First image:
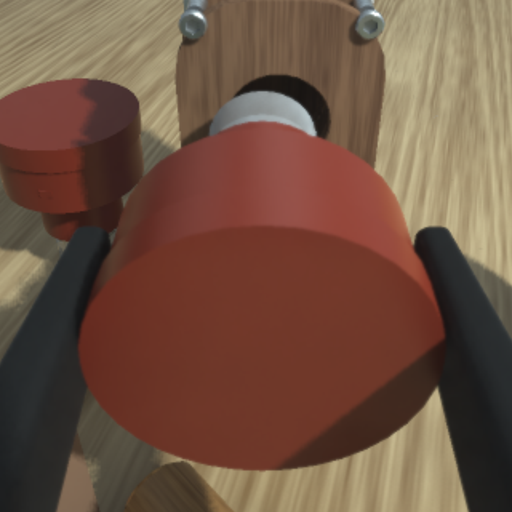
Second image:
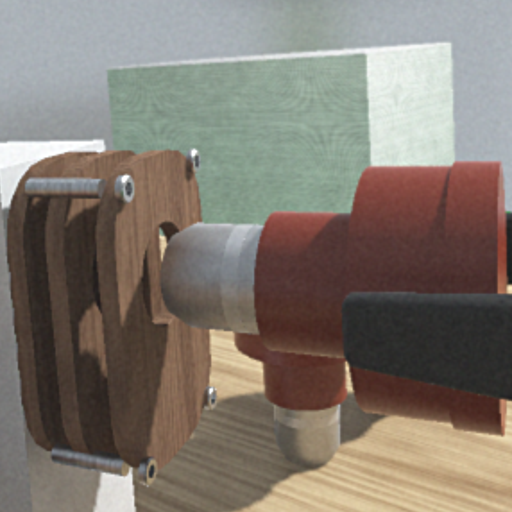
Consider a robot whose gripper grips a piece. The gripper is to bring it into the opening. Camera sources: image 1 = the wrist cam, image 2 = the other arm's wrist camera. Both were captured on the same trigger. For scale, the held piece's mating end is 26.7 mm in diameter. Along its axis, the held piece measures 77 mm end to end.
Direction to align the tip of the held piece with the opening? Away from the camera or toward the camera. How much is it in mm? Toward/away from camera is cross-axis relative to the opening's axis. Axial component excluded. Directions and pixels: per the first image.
away, 2 mm

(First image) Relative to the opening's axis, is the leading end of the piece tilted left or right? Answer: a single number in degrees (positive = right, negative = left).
0
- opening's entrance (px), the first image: [277, 123]
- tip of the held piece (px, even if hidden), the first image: [262, 128]
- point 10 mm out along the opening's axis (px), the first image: [278, 142]
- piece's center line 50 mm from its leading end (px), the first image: [262, 256]
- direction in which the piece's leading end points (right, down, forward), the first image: [0.00, -0.59, 0.81]
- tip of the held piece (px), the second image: [177, 273]
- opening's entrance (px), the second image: [165, 273]
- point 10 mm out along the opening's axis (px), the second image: [200, 275]
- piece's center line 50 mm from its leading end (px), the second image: [373, 286]
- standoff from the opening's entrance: 6 mm
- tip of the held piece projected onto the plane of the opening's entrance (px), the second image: [158, 272]
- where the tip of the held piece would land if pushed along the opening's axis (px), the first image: [262, 118]
